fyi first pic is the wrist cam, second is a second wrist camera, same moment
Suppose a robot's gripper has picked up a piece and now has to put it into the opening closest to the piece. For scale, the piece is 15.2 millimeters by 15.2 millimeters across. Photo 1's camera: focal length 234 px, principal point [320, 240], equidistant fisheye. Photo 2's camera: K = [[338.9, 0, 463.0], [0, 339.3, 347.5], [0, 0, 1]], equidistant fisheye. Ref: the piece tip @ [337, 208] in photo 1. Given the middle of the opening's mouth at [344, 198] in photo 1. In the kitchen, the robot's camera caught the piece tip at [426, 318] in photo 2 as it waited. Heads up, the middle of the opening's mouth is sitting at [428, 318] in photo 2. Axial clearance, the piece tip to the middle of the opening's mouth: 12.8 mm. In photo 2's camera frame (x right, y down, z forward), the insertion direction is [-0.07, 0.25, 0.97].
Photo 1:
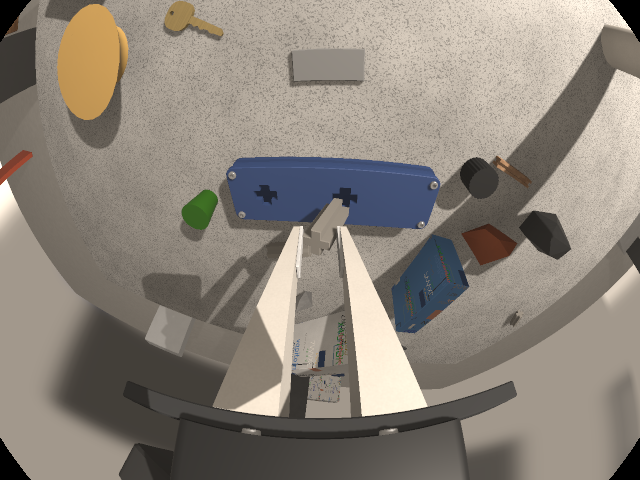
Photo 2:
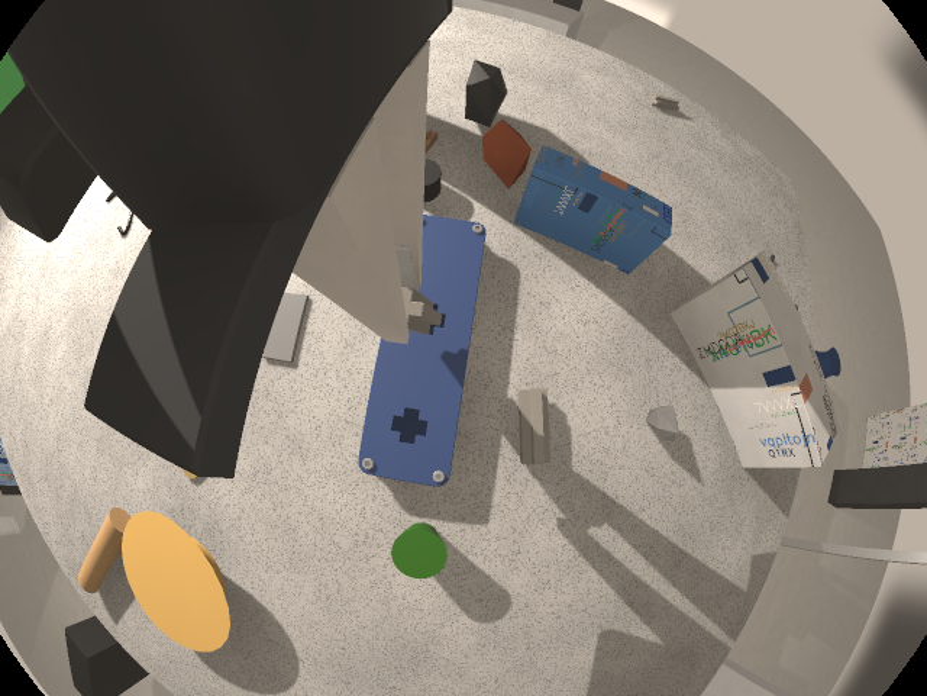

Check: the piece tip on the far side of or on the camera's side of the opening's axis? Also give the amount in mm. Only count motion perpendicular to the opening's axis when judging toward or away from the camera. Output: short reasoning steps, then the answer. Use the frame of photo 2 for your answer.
Photo 2: tip at [426, 318], opening at [428, 318]
Photo 1: tip at [337, 208], opening at [344, 198]
Let g be the gap along the axis, d the offset away from photo 2's camera, and s the offset to the right in photo 2
s ≈ -1.2 mm
In photo 2 it looks 0.2 mm out along the axis: 0.33 g + 0.94 d + 0.01 s = 0.2
In photo 1 it looks 6.8 mm out along the axis: 0.55 g - 0.17 d + 0.82 s = 6.8
Solving: g = 12.8 mm, d = -4.3 mm
=> Camera's side, 4.3 mm

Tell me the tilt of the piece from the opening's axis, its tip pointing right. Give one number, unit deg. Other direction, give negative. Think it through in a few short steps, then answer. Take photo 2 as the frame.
Tip at [426, 318]
30 mm back along its center line: [410, 310]
If it were straight, that would be at [423, 293]
The difference has a component of 14.7 px left
At about 2.49 px/mm, that's 14.7 / 2.49 = 5.9 mm
Its back end leans asin(5.9 / 30) = 11° that way, so its tip points right
=> 11

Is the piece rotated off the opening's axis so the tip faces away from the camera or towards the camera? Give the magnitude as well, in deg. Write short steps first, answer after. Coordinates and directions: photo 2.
Tip at [426, 318]
30 mm back along its center line: [410, 310]
If it were straight, that would be at [423, 293]
The difference has a component of 15.0 px towards the camera
At about 2.3 px/mm, that's 15.0 / 2.3 = 6.5 mm
Its back end leans asin(6.5 / 30) = 13° that way, so its tip points away from the camera
=> Away, 13°

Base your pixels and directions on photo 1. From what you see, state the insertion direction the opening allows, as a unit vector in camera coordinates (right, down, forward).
[0.09, -0.69, 0.72]

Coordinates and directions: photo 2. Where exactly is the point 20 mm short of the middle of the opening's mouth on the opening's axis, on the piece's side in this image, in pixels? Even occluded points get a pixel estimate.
[427, 304]

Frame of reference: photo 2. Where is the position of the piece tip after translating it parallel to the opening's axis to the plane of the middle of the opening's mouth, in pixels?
[426, 326]

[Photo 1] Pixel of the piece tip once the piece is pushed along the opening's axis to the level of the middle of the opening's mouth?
[338, 198]
